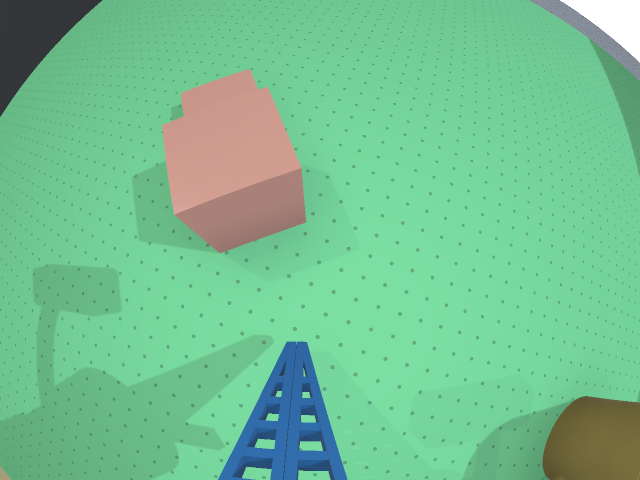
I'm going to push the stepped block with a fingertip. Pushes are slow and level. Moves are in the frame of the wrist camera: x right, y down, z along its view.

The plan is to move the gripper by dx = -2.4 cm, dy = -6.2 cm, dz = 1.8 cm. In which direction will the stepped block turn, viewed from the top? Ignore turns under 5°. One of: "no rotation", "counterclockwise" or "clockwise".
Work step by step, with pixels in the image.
The push goes from (296, 345) to (252, 213).
In the image, it goes mostly up.
The center of mass is at (234, 156).
The push's line passes through the center of mass.
Pushing up, through the center of mass, slides it with almost no turn.
Answer: no rotation
